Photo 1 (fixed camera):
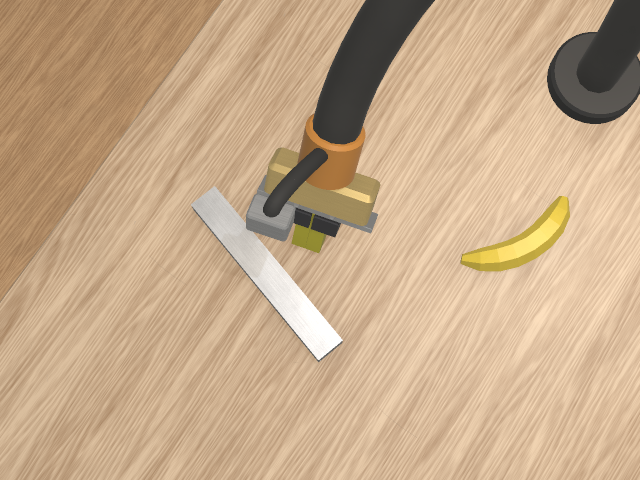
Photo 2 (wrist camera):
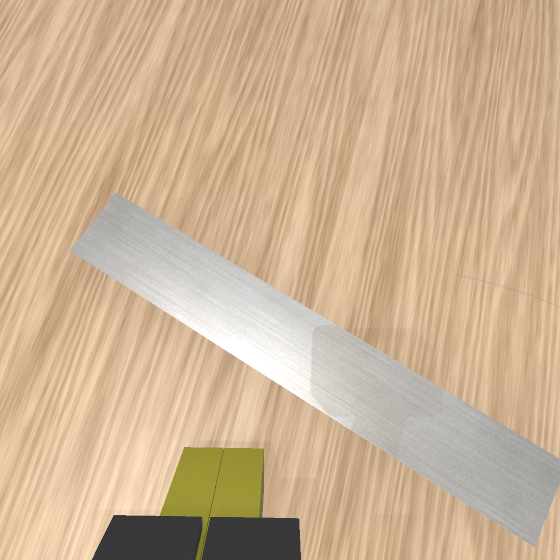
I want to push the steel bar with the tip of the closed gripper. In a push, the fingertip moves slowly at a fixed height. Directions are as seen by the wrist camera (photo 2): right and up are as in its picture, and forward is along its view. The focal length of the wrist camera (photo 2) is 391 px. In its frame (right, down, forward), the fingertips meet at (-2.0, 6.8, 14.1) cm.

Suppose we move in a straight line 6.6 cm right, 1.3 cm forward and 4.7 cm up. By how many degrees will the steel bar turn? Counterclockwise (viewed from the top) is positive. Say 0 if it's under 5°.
29
